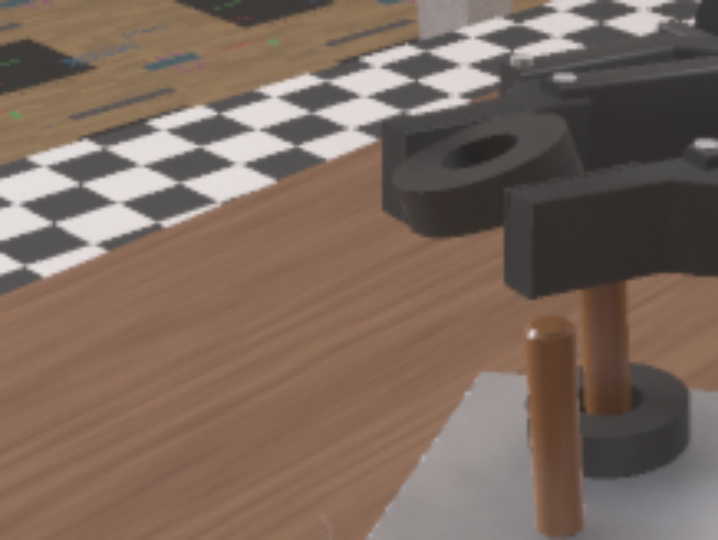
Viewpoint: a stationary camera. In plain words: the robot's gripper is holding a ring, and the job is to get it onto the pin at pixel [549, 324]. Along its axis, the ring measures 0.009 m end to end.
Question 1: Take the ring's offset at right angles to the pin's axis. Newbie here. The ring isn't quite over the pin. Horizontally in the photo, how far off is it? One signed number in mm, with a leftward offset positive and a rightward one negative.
+8.3 mm
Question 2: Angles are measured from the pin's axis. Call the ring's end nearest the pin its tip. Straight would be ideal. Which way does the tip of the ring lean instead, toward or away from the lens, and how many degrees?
Toward the lens, 3°
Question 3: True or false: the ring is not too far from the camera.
False
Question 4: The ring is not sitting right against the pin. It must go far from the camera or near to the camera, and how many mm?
Near to the camera, by 12.6 mm.
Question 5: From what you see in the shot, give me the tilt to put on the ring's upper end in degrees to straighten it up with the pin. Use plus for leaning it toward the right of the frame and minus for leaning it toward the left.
15°
